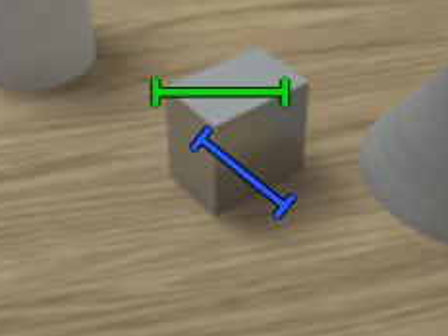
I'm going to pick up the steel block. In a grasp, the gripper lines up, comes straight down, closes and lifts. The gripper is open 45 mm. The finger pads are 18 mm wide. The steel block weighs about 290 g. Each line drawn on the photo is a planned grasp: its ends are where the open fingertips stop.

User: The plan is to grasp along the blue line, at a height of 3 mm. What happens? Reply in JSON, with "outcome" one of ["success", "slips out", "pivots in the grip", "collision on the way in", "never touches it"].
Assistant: {"outcome": "success"}
